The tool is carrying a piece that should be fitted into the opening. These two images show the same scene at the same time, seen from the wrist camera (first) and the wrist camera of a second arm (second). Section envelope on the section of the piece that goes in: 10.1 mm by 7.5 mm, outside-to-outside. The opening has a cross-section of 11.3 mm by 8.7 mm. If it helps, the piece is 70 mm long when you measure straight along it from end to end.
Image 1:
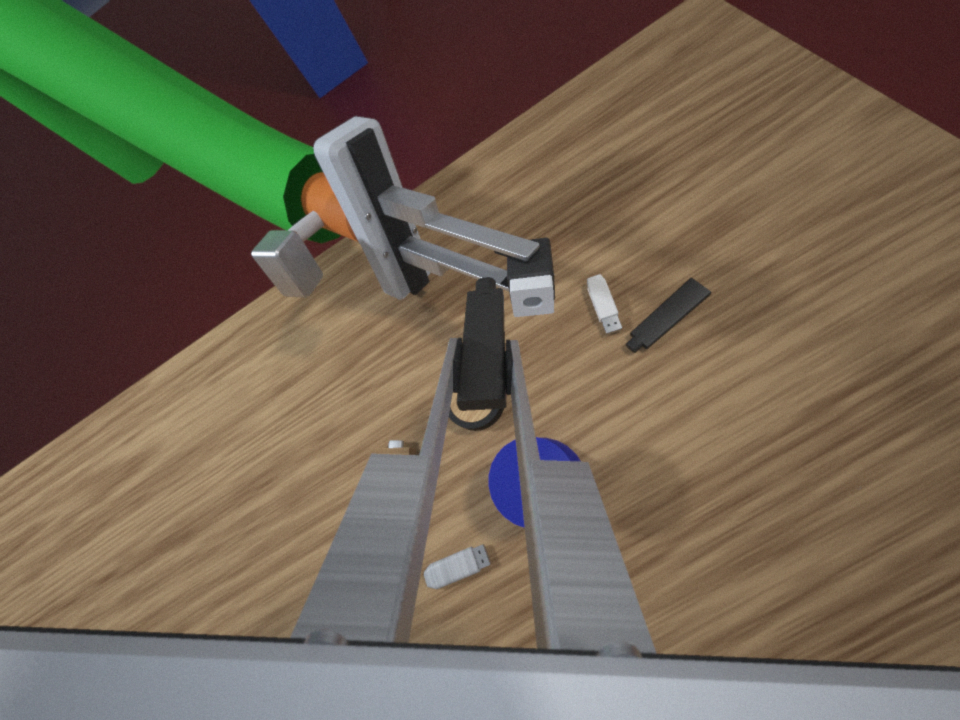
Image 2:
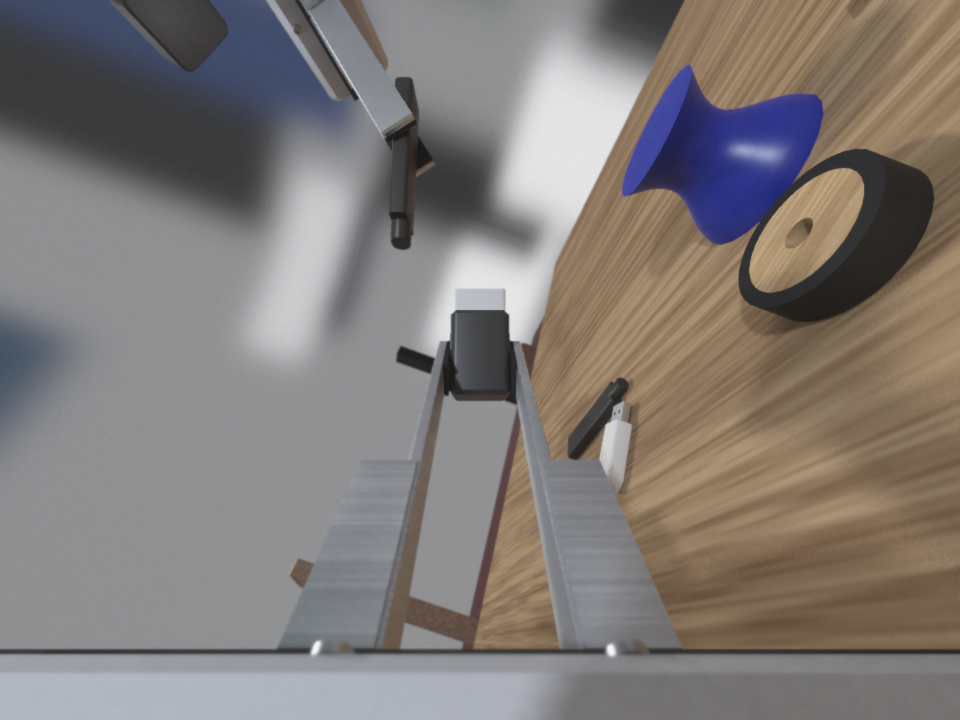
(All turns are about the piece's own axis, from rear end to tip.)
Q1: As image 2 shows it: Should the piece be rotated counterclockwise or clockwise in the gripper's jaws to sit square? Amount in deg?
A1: 10° counterclockwise
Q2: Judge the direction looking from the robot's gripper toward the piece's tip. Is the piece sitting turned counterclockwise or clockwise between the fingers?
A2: counterclockwise
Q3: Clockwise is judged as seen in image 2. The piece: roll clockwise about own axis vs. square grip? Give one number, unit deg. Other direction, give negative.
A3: +10
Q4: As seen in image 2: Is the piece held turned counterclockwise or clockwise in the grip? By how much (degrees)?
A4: 10° clockwise
